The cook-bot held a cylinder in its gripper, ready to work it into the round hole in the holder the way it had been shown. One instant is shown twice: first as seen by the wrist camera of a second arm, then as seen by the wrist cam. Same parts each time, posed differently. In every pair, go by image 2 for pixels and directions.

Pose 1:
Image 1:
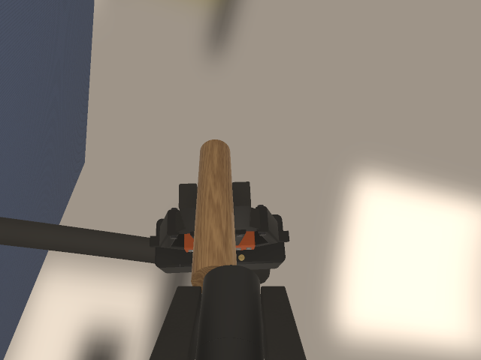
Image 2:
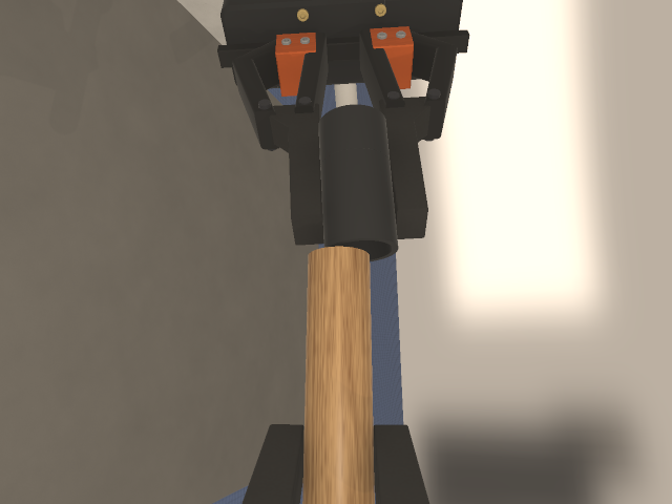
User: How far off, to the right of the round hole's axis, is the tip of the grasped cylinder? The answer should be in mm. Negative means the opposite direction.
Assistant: -7
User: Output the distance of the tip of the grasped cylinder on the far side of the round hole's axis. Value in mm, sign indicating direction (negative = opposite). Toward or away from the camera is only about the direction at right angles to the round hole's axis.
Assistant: 0
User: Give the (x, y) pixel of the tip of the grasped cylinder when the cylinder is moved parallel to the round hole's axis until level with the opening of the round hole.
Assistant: (338, 252)
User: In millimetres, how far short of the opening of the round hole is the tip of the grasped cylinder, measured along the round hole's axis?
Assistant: 1 mm

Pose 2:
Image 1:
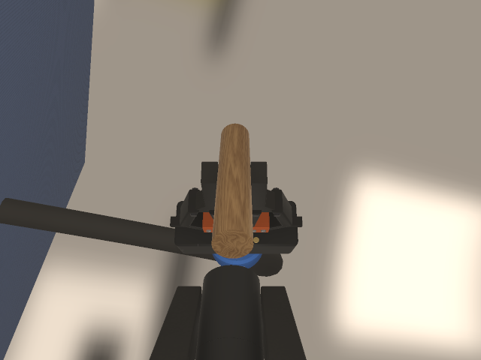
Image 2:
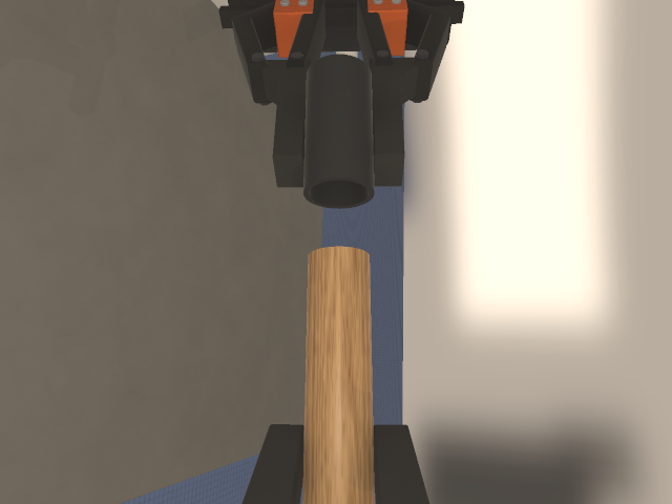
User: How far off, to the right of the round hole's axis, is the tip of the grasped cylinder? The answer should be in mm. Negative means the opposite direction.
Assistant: 0
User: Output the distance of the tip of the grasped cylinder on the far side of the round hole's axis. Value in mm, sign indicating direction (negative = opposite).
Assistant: 0
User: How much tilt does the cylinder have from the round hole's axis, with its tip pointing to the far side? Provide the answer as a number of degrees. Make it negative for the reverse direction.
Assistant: 0
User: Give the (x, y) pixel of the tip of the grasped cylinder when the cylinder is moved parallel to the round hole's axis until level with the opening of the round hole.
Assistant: (338, 194)
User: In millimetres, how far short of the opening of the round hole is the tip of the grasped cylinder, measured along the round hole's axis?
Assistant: 21 mm

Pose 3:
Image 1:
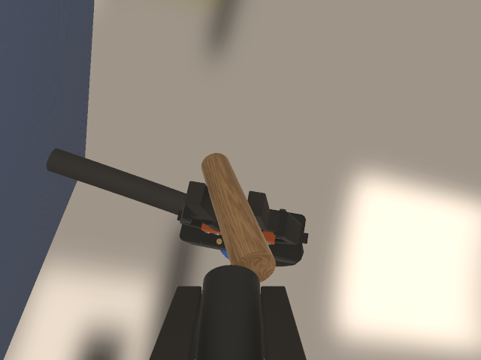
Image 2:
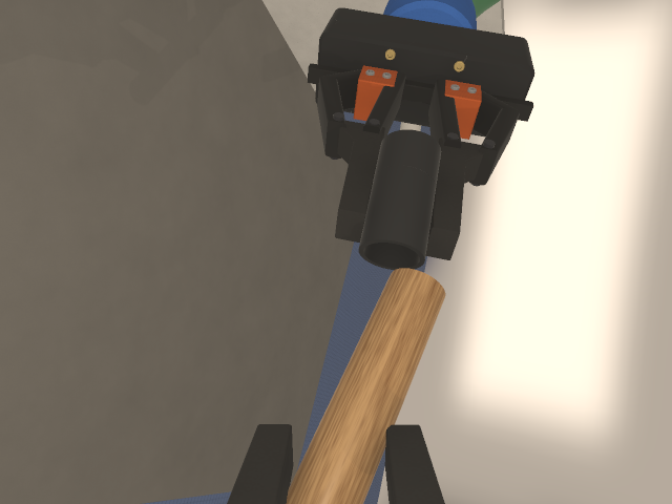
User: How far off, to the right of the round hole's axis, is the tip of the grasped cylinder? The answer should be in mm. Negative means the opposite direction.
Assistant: +10
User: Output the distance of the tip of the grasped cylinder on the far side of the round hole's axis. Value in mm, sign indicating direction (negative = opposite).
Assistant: -3
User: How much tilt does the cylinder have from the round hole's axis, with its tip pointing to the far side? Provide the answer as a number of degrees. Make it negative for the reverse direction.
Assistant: +8
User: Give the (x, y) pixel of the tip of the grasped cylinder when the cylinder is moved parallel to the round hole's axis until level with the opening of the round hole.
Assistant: (421, 257)
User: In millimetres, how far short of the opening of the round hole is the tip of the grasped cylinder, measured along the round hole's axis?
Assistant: 11 mm

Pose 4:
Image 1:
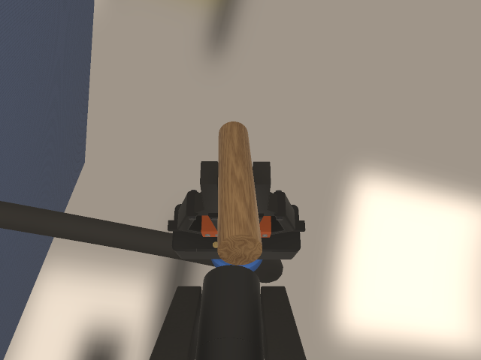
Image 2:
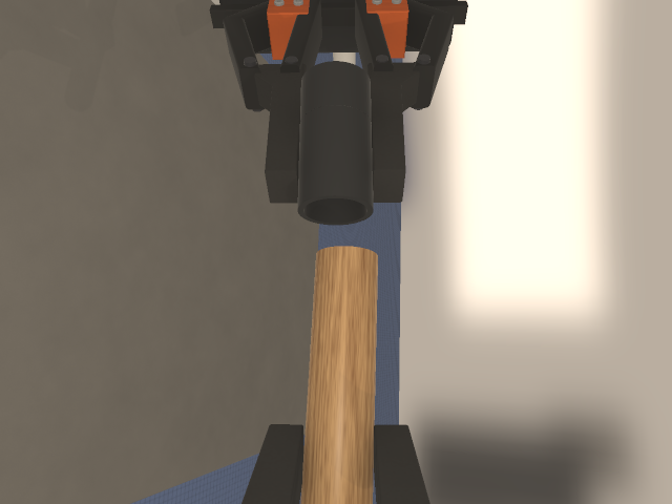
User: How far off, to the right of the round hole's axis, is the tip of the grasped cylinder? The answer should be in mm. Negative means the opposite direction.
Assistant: +3
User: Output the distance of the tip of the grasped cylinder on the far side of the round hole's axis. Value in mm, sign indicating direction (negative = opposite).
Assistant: +6
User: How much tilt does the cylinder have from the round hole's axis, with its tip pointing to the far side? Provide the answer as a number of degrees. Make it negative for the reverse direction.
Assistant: 0
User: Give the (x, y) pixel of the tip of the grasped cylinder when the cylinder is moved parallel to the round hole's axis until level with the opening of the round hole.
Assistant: (346, 218)
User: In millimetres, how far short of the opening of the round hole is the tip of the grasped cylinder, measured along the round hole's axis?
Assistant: 12 mm
